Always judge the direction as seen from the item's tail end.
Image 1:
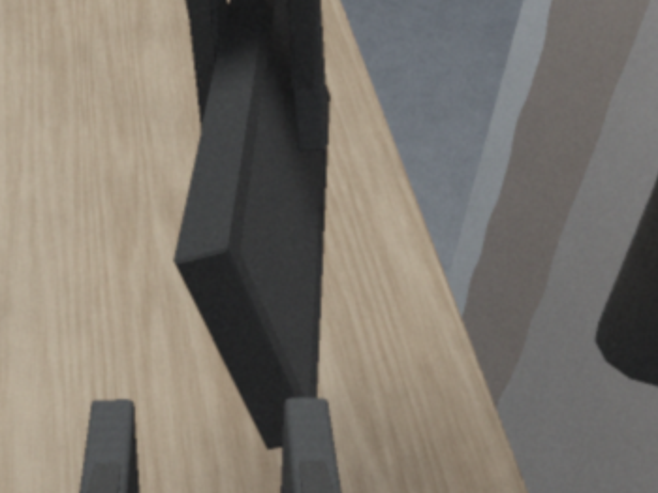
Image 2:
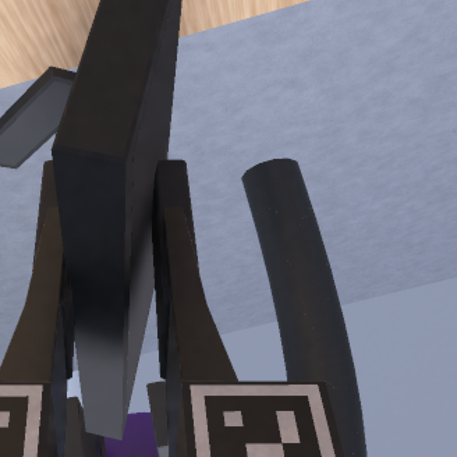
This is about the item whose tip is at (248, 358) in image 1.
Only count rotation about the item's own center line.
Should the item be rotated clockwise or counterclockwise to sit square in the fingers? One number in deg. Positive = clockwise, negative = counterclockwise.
-13
